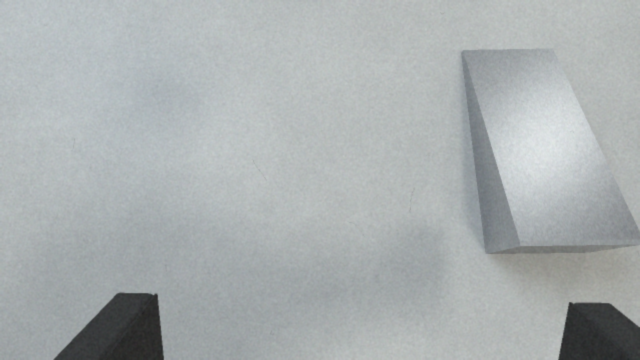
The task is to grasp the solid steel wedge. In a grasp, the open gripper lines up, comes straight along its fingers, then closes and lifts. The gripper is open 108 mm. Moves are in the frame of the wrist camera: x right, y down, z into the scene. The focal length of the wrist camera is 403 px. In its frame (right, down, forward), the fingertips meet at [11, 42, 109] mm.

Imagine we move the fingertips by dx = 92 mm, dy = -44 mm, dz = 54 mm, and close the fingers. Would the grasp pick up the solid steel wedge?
No

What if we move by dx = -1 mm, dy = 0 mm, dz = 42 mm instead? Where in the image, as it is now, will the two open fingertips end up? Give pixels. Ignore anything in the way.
[202, 287] and [490, 293]
